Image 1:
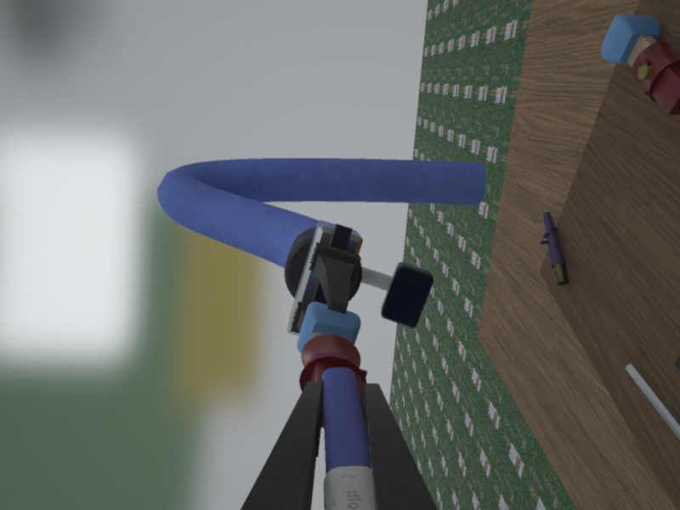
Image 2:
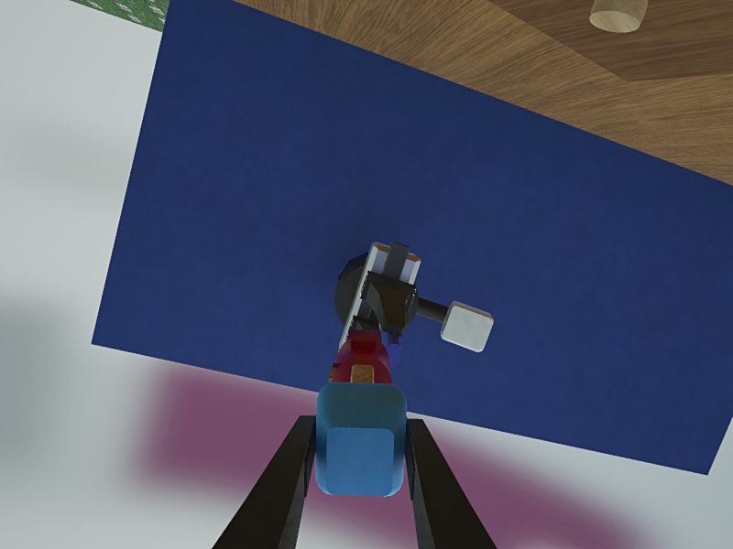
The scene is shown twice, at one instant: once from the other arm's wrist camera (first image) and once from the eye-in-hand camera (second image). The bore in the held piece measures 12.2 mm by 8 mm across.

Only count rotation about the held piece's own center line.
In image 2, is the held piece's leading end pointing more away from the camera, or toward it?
Away

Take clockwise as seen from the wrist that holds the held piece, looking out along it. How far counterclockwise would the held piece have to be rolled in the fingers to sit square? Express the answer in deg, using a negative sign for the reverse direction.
0

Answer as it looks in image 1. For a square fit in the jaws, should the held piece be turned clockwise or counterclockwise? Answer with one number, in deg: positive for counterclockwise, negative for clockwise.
0
